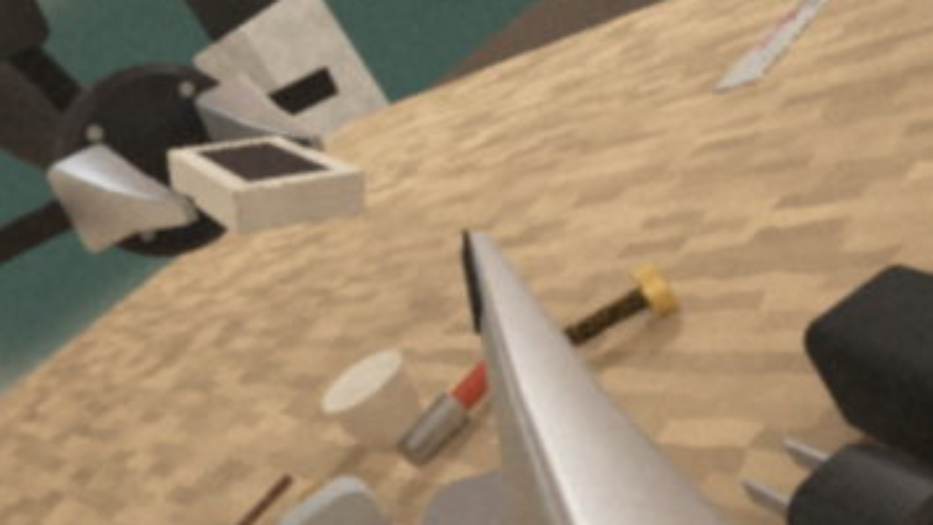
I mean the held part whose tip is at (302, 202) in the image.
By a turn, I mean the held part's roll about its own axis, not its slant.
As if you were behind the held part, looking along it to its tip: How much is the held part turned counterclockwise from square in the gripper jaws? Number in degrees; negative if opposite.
+19.2
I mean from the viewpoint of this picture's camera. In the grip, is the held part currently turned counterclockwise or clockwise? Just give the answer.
clockwise
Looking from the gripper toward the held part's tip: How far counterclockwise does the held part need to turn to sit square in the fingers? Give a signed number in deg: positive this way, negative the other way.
-19.2
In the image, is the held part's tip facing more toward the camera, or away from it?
toward
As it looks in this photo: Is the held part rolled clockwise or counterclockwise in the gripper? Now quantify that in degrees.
clockwise, 19.2°
